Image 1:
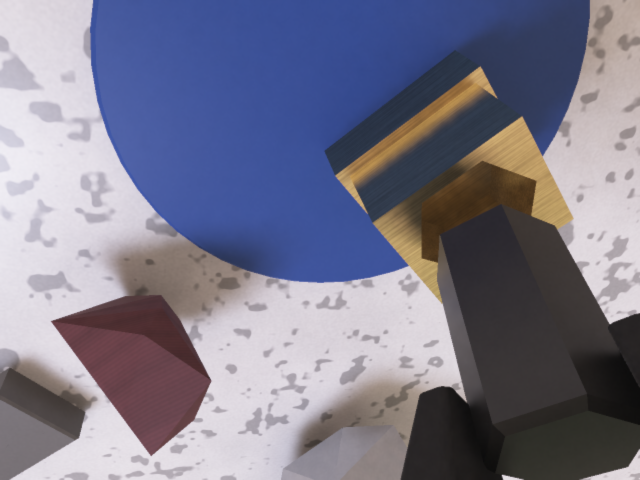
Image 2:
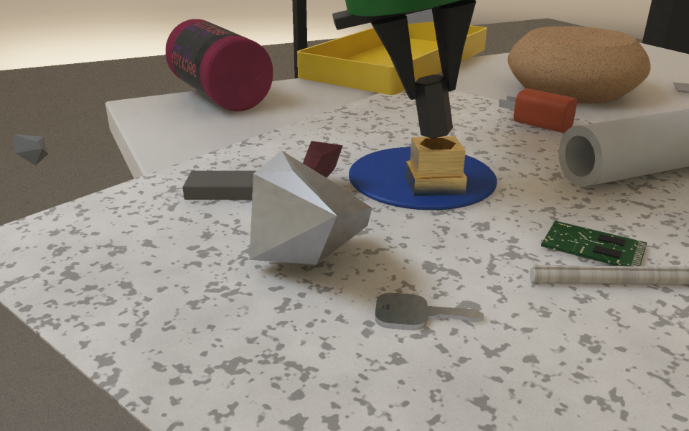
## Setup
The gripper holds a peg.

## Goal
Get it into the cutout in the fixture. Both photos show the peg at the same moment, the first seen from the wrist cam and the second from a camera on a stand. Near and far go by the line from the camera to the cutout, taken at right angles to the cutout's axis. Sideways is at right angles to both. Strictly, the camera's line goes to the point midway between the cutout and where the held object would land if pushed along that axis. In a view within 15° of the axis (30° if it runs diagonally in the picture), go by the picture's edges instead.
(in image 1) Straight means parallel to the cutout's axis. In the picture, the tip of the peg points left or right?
right

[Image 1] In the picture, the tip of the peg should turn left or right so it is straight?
left

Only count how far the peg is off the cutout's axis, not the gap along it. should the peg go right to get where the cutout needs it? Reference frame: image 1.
yes
